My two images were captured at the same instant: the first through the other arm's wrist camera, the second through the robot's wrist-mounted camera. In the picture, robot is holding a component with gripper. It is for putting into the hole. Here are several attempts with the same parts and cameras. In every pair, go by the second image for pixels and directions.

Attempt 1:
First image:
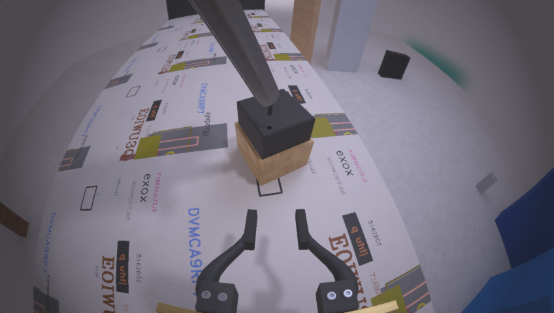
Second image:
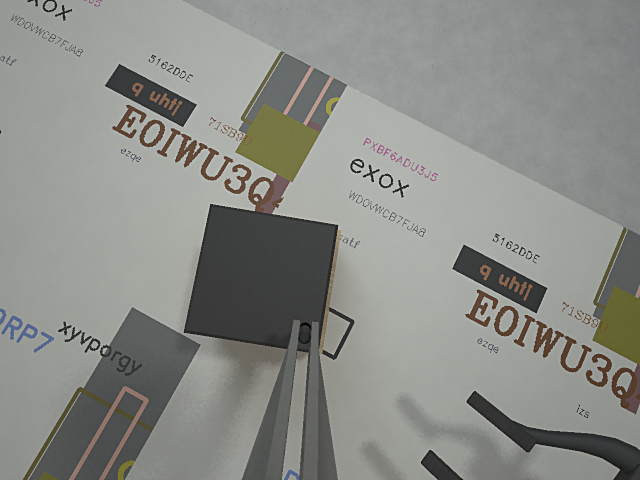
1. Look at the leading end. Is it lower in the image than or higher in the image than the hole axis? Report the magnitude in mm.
higher, 0.1 mm
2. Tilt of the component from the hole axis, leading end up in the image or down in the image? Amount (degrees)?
0°
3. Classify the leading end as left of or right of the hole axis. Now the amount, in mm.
left, 0.2 mm

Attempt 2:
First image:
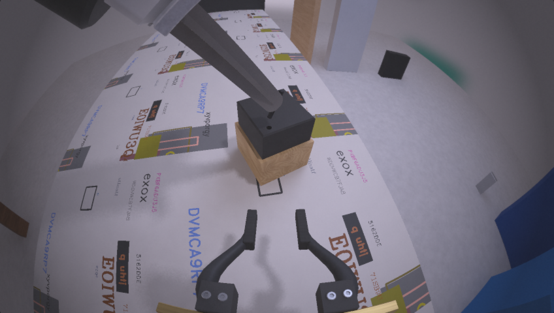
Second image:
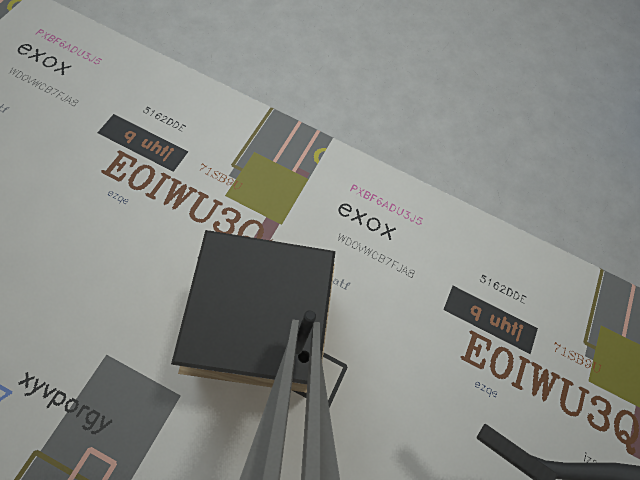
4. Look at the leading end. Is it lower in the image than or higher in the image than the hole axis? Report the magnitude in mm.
higher, 2.2 mm
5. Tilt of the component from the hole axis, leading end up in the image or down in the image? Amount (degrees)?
down, 19°
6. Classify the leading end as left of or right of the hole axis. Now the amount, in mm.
left, 3.3 mm

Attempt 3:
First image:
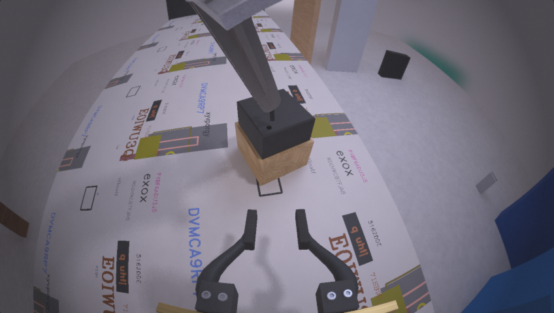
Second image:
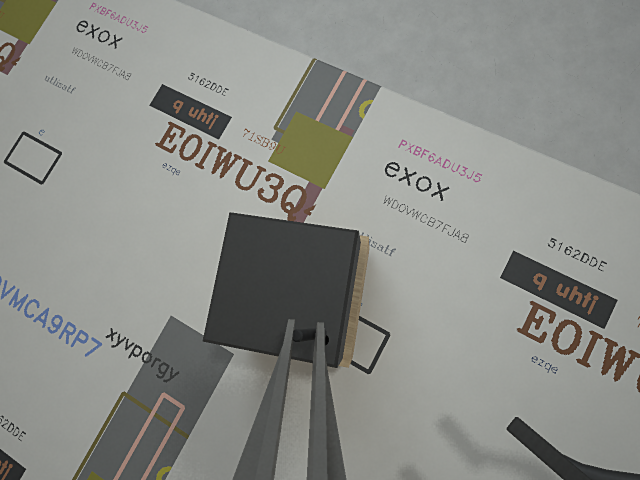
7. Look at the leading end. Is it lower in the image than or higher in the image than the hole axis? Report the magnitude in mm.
higher, 3.0 mm
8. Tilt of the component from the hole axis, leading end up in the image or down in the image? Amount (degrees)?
down, 2°
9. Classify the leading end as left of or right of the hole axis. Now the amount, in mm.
right, 0.4 mm

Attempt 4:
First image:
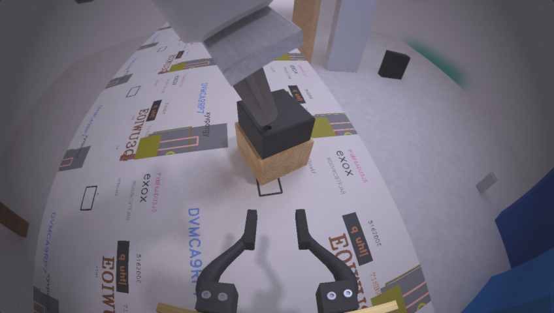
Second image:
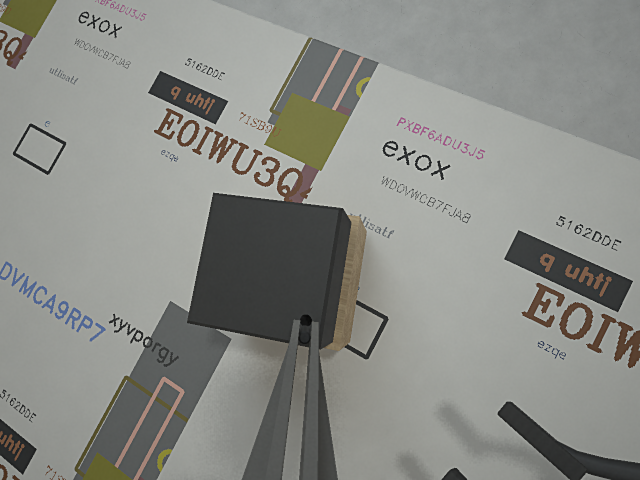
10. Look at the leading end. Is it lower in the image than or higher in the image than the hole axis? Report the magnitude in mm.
lower, 4.0 mm
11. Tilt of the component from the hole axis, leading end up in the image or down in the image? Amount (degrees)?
up, 1°
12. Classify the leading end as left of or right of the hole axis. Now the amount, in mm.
left, 0.3 mm
